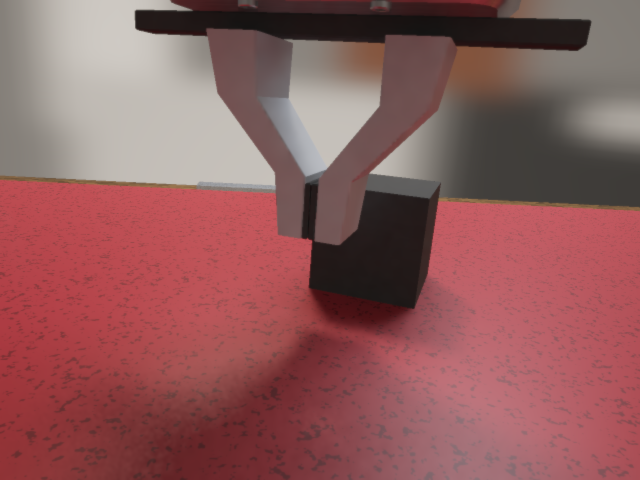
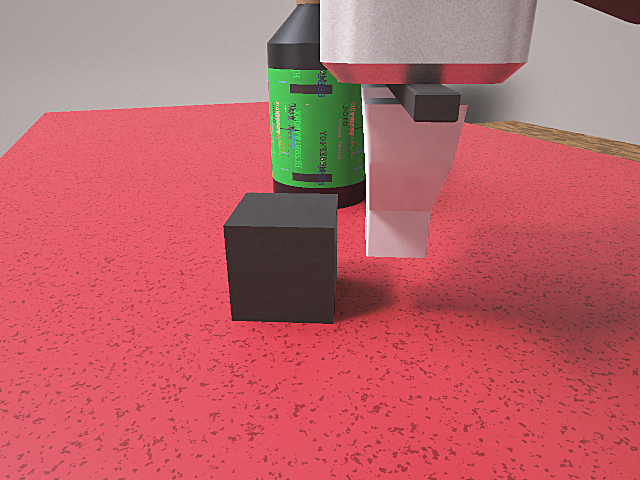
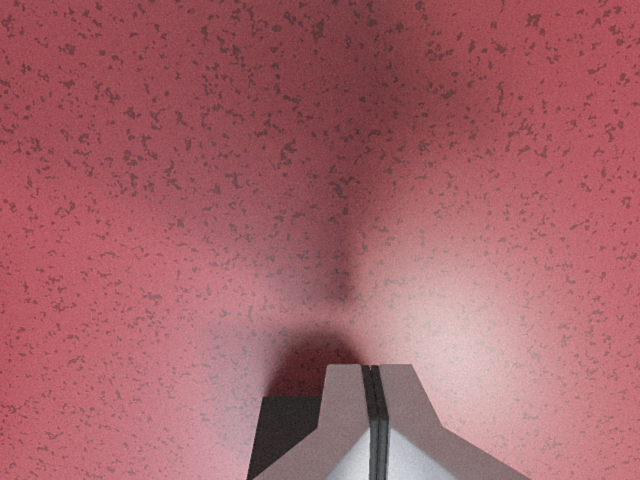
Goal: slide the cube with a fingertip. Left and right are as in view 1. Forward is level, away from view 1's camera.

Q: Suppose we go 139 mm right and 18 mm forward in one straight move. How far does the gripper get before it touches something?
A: About 27 mm
